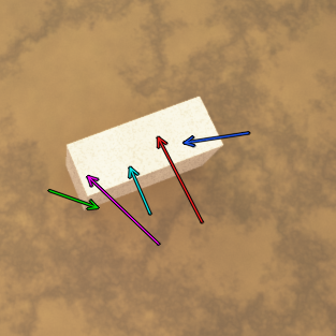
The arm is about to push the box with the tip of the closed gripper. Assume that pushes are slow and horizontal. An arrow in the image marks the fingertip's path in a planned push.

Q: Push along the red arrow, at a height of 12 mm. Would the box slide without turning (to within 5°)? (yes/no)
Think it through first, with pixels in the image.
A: The push goes from (201, 222) to (158, 137).
In the image, it goes mostly up.
The center of mass is at (139, 155). Projected to the push's height, it's at (136, 160).
The push's line passes right of the center of mass.
Pushing up, right of the center of mass, turns it counterclockwise.
Answer: no
